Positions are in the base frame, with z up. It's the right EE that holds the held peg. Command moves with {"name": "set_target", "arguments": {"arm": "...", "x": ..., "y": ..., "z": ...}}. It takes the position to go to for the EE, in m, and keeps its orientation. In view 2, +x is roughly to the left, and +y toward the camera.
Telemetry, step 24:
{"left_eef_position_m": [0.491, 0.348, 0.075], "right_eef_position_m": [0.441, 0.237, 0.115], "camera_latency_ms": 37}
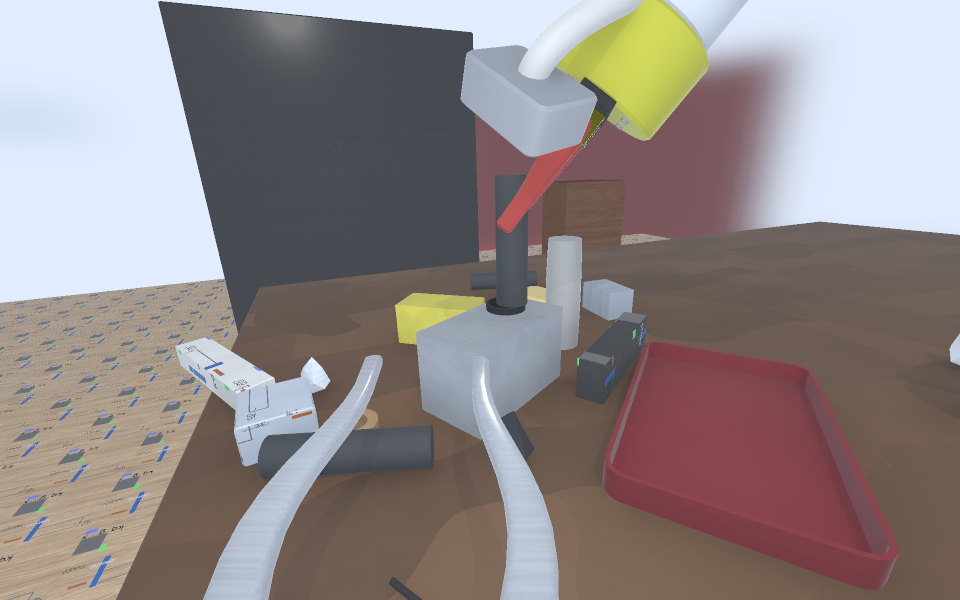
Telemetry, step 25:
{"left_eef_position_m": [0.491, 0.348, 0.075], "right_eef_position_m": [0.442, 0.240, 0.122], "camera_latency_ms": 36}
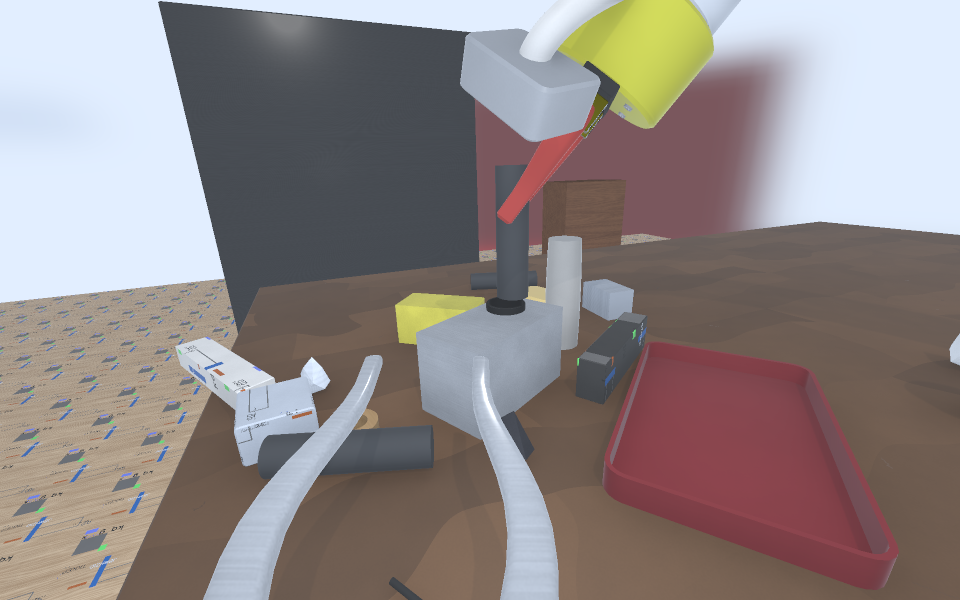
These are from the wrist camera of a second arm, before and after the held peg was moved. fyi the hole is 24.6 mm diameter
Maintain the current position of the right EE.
{"name": "set_target", "arguments": {"arm": "right", "x": 0.442, "y": 0.240, "z": 0.122}}
